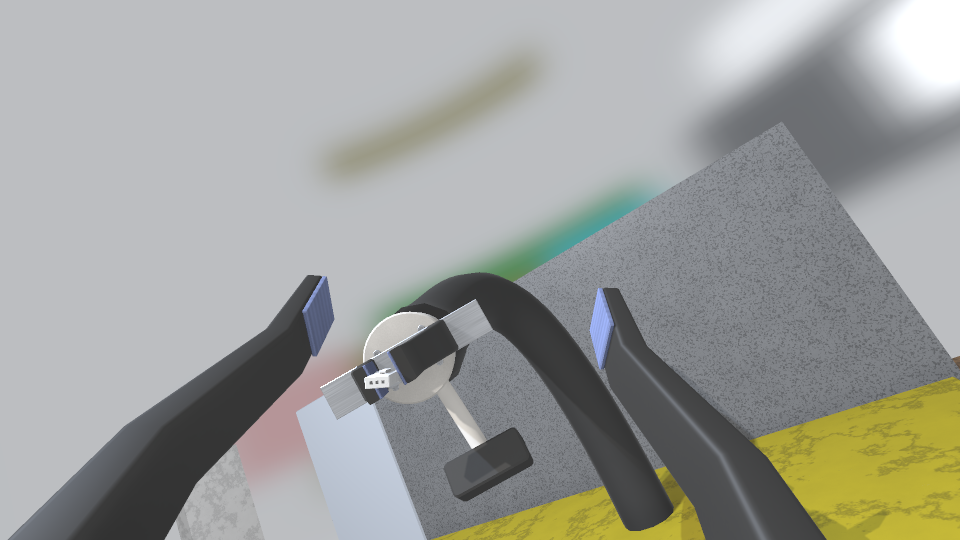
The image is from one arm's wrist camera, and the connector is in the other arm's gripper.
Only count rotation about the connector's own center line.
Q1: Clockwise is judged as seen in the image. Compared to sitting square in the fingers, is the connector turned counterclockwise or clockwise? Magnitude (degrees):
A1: 25° clockwise
